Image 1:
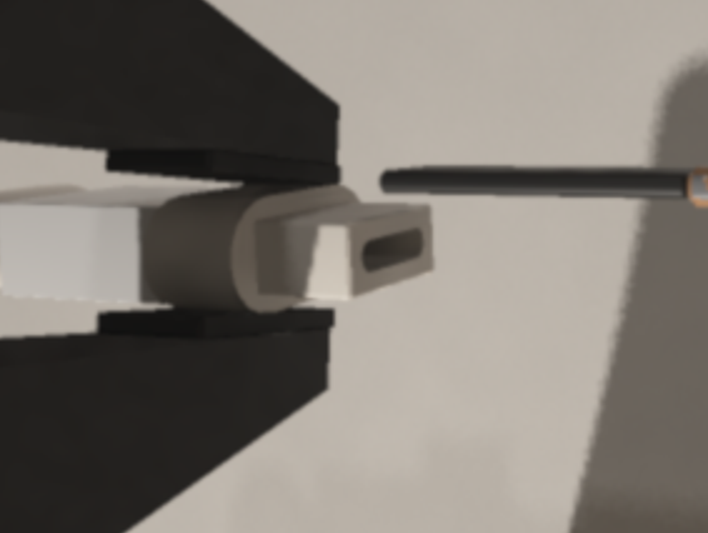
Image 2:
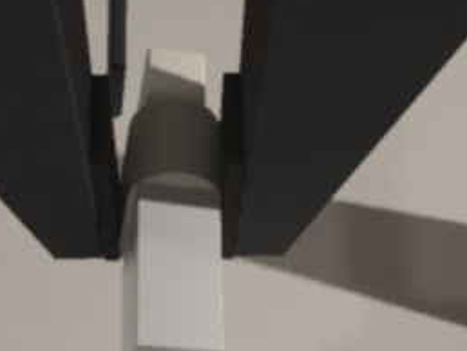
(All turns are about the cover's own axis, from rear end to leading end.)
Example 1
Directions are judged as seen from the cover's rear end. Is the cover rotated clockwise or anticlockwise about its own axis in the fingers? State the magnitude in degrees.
9° clockwise
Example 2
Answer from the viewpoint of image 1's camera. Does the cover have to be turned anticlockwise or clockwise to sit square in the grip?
Clockwise
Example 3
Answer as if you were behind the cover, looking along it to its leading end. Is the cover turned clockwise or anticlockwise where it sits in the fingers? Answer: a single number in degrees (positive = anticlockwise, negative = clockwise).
-9
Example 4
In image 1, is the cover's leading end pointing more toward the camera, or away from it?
Toward
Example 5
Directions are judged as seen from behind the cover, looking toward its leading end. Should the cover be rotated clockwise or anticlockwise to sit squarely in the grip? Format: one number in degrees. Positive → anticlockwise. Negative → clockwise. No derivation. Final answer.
9
